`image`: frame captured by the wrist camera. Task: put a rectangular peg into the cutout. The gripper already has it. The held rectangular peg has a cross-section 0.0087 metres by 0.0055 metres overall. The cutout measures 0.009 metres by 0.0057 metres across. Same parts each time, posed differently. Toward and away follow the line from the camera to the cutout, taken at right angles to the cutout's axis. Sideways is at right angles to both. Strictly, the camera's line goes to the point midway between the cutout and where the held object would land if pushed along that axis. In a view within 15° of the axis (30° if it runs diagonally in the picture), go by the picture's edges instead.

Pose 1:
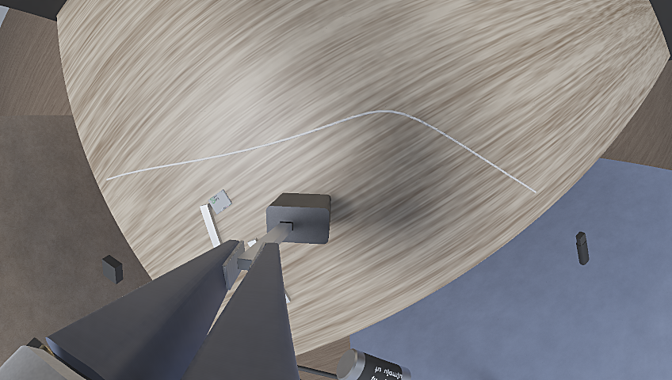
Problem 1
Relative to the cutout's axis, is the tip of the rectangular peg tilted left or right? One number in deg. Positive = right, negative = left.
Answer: 5

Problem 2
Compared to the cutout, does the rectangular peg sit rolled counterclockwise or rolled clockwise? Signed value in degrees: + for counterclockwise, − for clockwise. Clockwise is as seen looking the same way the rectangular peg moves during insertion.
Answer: 0

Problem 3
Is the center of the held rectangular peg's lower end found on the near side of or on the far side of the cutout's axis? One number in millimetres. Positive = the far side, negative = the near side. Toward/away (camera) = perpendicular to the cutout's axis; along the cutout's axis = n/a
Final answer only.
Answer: 0

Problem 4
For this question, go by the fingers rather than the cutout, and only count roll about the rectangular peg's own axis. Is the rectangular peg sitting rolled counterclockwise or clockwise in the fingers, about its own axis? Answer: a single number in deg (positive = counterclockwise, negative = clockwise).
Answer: 0

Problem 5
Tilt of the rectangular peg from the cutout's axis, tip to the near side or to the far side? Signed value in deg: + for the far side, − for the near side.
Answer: 3

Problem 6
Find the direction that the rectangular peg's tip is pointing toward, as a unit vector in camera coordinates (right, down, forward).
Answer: [0.05, -0.09, 0.99]

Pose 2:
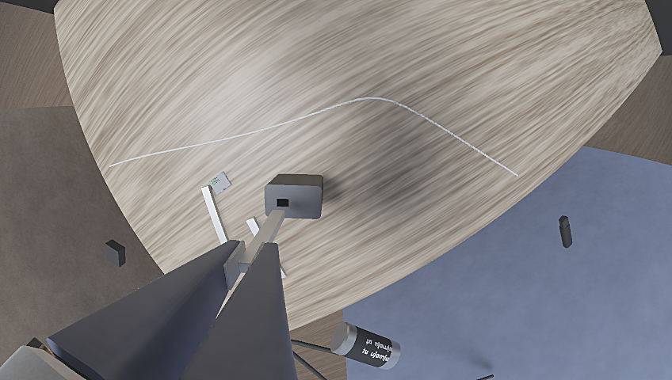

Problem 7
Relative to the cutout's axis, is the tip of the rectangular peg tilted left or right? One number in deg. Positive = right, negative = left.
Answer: 0

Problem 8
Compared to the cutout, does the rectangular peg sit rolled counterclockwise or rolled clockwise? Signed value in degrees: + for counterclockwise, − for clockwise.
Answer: 0

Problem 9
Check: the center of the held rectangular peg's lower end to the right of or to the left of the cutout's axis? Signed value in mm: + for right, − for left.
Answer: 1

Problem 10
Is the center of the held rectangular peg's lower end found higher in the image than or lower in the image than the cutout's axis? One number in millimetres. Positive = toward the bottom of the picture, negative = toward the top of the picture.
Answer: 1

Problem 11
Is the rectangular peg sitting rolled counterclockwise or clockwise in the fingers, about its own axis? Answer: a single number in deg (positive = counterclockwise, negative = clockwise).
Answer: 0

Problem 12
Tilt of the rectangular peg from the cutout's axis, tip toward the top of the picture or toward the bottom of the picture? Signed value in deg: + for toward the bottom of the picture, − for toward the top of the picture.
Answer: 0

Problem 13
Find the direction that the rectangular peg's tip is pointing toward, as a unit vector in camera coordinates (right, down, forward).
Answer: [-0.02, -0.24, 0.97]

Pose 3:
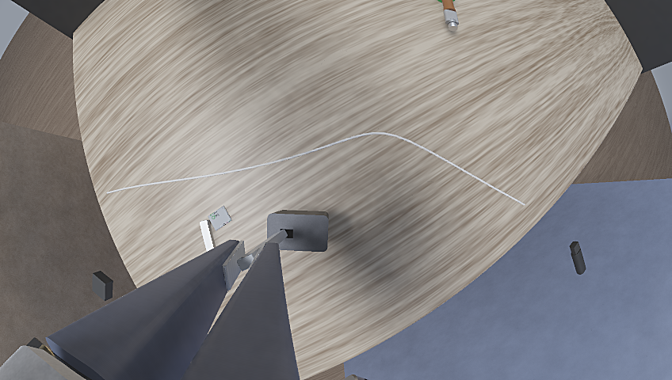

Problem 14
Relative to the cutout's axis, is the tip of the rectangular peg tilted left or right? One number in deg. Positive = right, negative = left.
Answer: 1

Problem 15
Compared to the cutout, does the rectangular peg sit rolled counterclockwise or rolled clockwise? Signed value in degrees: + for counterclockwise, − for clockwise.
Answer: 29

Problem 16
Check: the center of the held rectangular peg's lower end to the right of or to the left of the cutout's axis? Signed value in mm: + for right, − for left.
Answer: -3

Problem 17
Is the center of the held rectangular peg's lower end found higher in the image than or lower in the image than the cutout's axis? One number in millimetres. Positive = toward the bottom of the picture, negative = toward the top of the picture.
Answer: 0

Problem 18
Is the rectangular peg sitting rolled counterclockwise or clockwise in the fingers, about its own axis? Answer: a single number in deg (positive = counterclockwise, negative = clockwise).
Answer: 29

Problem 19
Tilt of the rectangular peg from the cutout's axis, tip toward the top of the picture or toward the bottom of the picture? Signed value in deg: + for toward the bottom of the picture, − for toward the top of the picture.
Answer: -1

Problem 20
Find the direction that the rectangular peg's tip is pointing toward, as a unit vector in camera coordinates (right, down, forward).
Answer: [0.00, 0.00, 1.00]
